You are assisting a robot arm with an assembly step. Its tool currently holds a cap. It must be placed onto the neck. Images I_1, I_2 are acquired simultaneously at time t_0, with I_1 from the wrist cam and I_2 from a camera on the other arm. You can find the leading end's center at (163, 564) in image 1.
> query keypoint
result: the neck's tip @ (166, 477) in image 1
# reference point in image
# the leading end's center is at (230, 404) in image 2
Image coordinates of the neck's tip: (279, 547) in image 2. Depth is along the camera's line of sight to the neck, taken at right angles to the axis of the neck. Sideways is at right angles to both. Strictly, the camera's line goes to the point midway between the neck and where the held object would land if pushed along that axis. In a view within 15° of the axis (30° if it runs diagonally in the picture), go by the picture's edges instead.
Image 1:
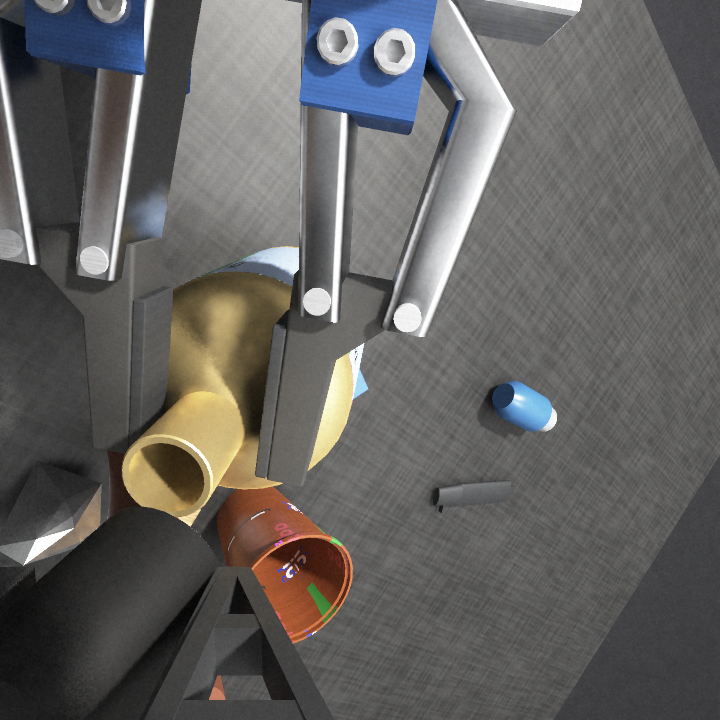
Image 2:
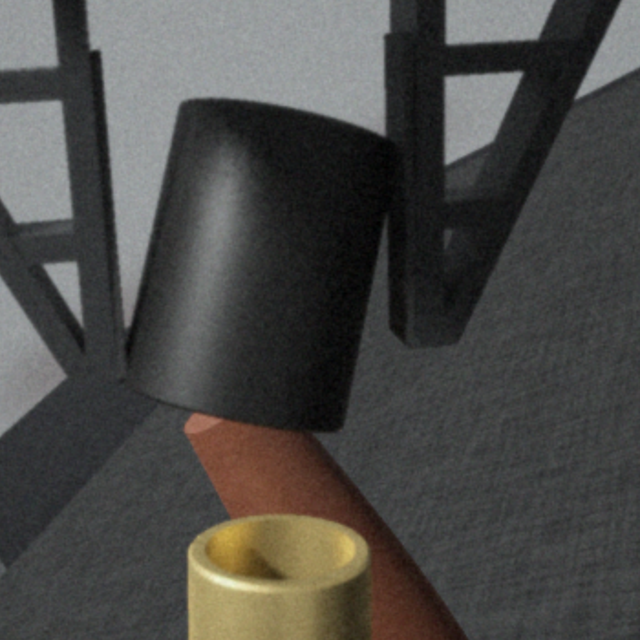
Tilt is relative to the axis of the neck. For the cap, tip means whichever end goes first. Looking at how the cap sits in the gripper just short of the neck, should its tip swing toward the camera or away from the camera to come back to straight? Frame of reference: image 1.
Its tip should swing 11.9° away from the camera.
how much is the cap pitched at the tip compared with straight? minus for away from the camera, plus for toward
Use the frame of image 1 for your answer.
+11.9°
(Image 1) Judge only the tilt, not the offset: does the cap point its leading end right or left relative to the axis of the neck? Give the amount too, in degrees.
right, 8.1 degrees
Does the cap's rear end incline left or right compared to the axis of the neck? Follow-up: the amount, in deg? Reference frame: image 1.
left, 8.1 degrees
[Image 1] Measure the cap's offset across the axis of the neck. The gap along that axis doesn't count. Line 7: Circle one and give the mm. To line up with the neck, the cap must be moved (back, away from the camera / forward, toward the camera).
Forward, toward the camera, 5.2 mm
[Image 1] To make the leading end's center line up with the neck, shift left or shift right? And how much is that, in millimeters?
left, 7.3 mm
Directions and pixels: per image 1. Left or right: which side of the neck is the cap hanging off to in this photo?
right
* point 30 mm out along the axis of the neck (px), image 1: (50, 622)
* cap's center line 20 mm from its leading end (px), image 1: (54, 688)
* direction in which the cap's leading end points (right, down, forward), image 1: [0.29, -0.37, 0.88]
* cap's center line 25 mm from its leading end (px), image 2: (286, 138)
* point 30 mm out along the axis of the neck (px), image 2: (275, 184)
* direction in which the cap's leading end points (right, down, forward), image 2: [-0.21, 0.98, -0.08]
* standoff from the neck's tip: 10.0 mm
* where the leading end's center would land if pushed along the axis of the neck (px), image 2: (232, 512)
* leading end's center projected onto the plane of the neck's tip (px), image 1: (188, 523)
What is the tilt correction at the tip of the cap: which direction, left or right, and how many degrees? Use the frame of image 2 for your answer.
Right, 12.7°
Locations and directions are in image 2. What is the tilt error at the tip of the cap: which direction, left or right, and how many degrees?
Left, 12.7°
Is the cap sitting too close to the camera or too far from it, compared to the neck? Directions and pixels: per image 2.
Too far
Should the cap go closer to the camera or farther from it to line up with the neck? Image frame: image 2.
Closer
